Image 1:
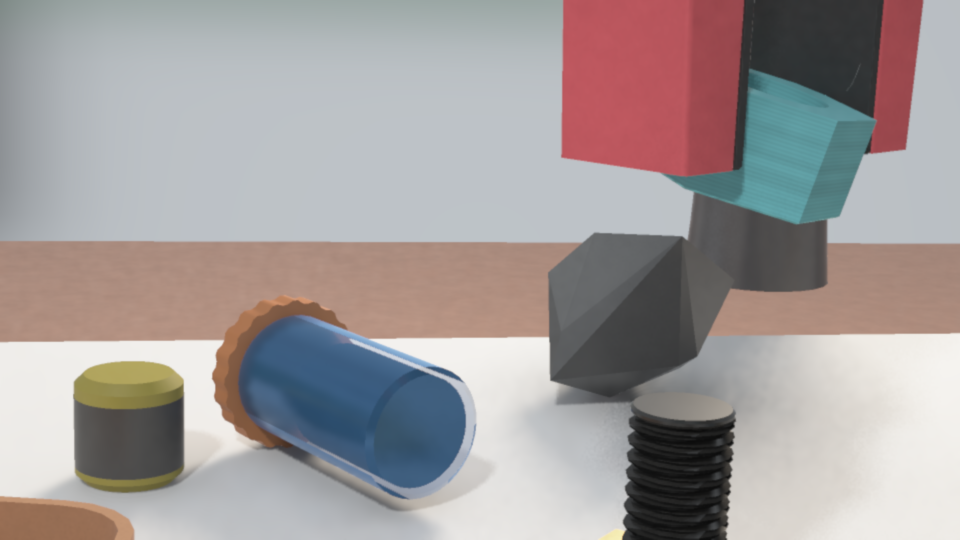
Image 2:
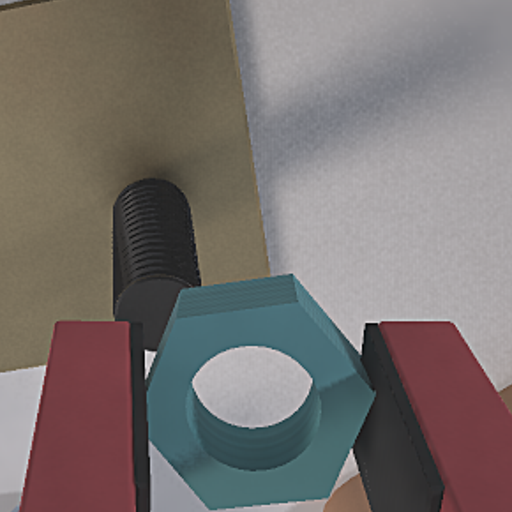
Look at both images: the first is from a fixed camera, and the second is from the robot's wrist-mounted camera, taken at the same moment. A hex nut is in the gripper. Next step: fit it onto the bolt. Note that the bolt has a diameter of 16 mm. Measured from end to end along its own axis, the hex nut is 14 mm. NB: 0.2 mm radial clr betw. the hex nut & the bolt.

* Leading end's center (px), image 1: (731, 184)
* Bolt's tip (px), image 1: (683, 405)
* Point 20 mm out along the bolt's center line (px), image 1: (691, 271)
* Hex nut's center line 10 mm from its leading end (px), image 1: (757, 112)
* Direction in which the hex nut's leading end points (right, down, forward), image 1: [-0.29, 0.91, 0.28]
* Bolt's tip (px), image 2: (159, 316)
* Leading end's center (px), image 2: (251, 371)
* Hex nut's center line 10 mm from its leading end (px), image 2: (252, 398)
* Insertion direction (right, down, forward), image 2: [0.04, -0.46, 0.89]
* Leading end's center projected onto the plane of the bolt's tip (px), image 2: (226, 248)
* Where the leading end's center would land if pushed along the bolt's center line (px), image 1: (713, 441)
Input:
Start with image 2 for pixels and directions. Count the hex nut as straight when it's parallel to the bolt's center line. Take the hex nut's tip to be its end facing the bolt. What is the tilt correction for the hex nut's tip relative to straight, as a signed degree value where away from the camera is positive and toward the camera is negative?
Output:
-15°
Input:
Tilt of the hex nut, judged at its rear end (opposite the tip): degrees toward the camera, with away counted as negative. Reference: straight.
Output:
15°
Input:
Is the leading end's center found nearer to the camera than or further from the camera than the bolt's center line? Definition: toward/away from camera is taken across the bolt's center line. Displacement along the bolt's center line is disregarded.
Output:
Nearer
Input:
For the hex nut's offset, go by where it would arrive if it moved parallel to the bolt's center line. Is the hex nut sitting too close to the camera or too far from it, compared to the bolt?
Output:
Too close
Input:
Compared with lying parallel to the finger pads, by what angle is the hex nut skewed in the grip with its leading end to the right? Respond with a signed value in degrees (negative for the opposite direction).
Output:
6
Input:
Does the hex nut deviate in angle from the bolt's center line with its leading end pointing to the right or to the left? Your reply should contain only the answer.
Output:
Right
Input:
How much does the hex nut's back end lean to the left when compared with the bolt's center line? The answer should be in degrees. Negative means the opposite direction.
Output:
4
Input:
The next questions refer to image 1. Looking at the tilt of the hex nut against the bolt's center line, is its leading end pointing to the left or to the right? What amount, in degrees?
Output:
Left, 16°
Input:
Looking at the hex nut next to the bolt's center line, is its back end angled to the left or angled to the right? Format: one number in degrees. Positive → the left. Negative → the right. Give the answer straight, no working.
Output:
-16
